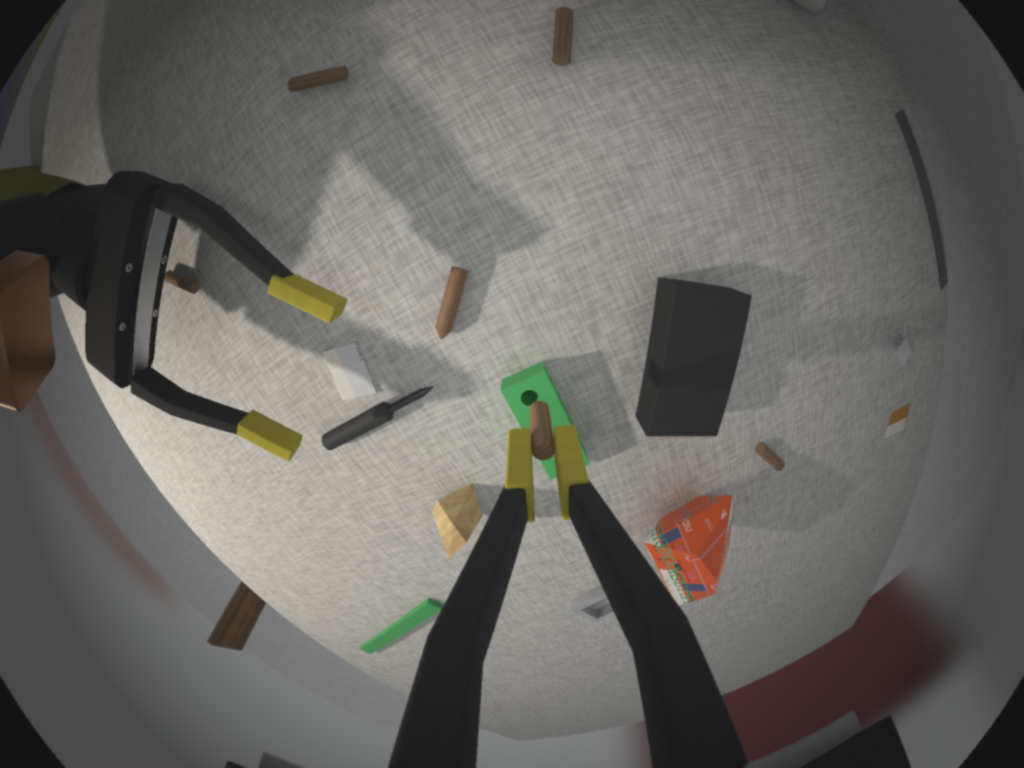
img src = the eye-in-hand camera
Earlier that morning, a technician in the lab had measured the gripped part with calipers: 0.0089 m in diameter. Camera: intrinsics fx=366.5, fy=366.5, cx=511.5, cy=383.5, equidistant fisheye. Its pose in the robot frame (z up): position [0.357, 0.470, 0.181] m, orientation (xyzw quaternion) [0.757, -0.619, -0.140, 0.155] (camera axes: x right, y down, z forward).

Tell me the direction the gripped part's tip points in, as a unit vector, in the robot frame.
[0.00, 0.00, -1.00]
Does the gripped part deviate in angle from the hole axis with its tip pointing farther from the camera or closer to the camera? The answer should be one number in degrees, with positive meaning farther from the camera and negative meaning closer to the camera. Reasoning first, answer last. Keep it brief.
Tip at [539, 408]
30 mm back along its center line: [542, 445]
If it were straight, that would be at [542, 445]
The difference has a component of 0.0 px closer to the camera
At about 2.17 px/mm, that's 0.0 / 2.17 = 0.0 mm
Its tail end leans asin(0.0 / 30) = 0° that way
Final answer: 0
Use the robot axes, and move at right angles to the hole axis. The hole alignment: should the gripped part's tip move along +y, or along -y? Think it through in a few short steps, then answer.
Move right ≈ -4.3 mm, along [0.28, -0.96, 0.00]
Move farther from the camera ≈ 4.0 mm, along [-0.96, -0.28, 0.00]
y: -4.3 × -0.96 + 4.0 × -0.28 = 3.0 mm
Final answer: +y
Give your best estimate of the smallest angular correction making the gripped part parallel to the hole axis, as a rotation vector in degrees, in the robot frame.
[0, 0, 0]
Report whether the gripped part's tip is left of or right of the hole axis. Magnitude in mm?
4.3 mm right
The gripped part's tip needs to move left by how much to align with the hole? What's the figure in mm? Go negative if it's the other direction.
+4.3
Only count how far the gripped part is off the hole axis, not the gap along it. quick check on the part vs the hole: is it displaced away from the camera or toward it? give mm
toward the camera, 4.0 mm
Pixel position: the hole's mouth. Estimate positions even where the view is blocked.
[529, 398]
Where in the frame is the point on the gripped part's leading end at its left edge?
[531, 409]
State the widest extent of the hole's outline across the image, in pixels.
18
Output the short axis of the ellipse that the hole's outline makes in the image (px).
16
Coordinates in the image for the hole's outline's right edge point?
[538, 397]
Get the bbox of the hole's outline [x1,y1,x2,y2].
[520, 389, 538, 406]
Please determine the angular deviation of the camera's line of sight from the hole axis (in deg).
26
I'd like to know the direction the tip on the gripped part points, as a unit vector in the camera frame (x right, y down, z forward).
[0.02, -0.41, 0.91]
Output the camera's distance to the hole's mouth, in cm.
18.5 cm
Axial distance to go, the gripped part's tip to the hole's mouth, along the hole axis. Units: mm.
19.6 mm
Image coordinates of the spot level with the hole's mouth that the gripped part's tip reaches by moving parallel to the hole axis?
[537, 390]
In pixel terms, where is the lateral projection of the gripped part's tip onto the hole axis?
[530, 417]
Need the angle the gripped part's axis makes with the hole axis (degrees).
0
